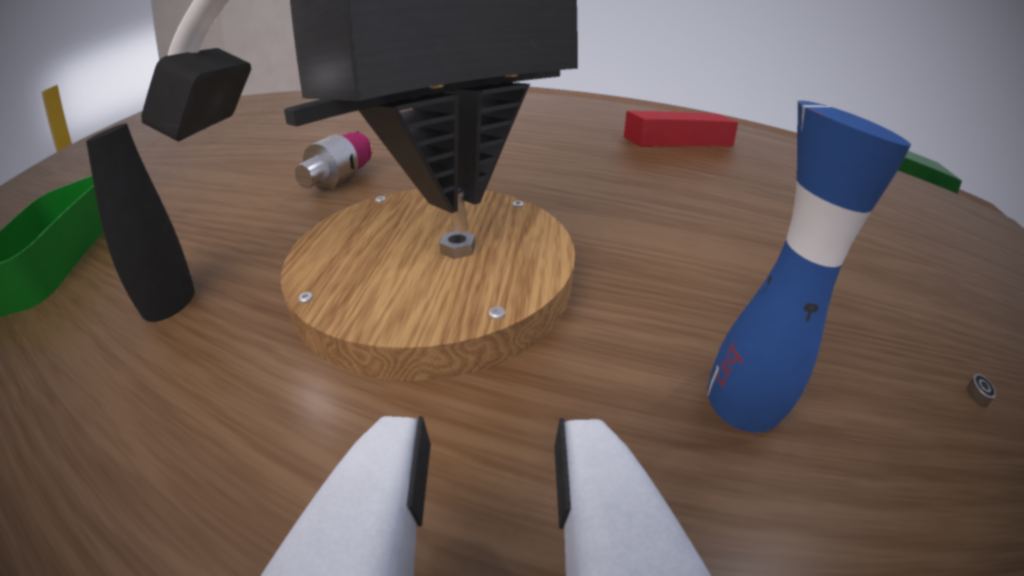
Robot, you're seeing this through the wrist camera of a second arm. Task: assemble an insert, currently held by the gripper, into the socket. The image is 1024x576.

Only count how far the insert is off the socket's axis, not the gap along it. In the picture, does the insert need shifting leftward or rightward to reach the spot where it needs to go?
It needs shifting leftward.
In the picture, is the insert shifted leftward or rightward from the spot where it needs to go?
It's shifted rightward.
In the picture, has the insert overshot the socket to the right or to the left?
It has overshot to the right.
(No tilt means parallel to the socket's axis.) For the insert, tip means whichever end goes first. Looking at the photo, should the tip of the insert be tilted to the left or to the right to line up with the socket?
To the left.
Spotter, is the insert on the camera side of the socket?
No
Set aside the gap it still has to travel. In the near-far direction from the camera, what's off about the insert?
It's too far from the camera.
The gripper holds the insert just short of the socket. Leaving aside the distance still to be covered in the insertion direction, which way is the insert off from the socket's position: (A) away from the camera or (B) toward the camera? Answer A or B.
A
